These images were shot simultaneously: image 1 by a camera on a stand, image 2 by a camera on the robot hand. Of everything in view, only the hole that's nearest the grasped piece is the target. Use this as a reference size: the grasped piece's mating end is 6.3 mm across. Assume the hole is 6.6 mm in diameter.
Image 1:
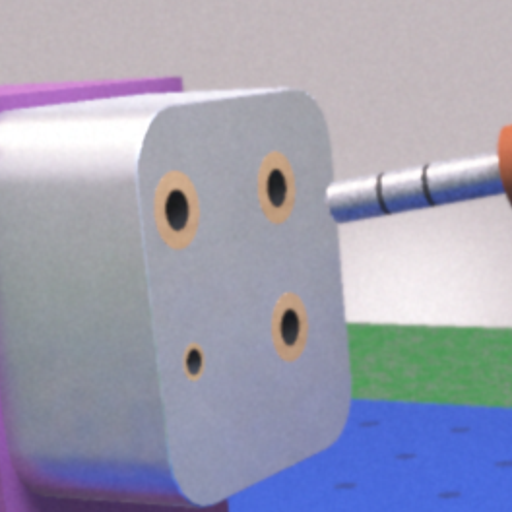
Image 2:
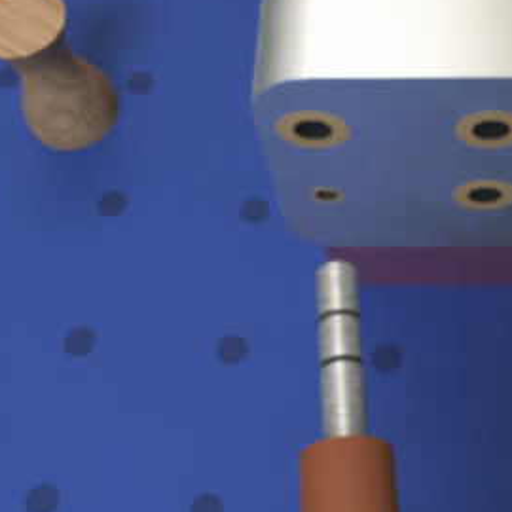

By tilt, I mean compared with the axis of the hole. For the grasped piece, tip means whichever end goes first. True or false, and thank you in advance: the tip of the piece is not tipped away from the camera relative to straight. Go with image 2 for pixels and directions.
False
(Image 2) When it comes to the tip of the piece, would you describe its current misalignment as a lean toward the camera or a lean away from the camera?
Away
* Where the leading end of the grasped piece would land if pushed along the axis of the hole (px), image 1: (195, 205)
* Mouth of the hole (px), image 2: (312, 130)
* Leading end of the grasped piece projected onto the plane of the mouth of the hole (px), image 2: (343, 129)
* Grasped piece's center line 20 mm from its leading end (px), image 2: (343, 386)
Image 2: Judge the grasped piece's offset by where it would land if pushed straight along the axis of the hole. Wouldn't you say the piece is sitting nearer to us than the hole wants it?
Yes
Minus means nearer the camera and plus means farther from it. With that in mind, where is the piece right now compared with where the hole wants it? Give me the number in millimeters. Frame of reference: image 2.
-0.7 mm
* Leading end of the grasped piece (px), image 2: (336, 268)
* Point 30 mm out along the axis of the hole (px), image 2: (301, 298)
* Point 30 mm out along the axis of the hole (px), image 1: (343, 208)
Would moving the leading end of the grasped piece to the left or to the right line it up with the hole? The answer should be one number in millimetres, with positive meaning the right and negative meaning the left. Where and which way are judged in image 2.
-5.1
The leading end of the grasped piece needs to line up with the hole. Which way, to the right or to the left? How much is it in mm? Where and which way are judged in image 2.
Left, 5.1 mm
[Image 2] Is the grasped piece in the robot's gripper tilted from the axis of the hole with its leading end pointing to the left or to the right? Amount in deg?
Left, 5°
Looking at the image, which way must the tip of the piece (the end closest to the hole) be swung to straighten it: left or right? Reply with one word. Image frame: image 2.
right
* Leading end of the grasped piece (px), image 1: (331, 204)
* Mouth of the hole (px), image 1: (176, 210)
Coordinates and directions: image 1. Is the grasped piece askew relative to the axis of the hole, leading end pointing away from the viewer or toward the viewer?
Toward
